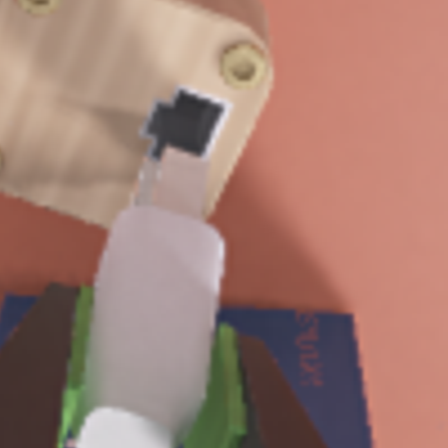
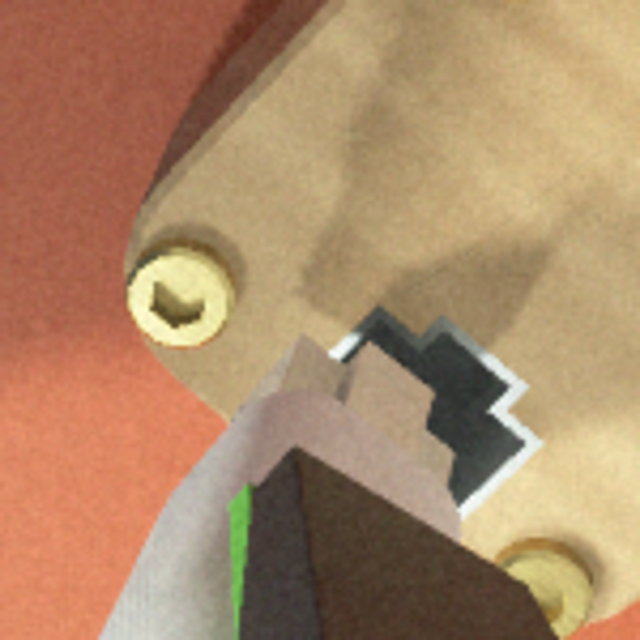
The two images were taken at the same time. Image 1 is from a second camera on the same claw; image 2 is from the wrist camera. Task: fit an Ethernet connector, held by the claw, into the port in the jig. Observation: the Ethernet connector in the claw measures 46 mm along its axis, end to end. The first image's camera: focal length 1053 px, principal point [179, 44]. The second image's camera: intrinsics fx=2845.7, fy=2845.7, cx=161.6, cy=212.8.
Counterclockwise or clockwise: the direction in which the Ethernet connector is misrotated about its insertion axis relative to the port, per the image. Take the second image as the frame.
counterclockwise
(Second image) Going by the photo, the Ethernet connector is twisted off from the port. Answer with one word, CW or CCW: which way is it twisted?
CCW
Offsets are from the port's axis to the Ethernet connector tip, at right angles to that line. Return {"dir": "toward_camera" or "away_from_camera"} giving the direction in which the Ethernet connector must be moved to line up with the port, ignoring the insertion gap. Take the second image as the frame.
{"dir": "away_from_camera"}
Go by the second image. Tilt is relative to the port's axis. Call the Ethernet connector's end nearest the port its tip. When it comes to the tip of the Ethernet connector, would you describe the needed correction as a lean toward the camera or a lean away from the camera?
Toward
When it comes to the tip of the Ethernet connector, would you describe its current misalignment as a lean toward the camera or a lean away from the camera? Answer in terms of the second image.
Away
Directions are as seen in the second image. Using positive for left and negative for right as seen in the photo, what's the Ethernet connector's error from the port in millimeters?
+4.1 mm
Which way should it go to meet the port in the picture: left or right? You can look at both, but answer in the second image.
Right
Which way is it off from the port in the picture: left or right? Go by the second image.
Left
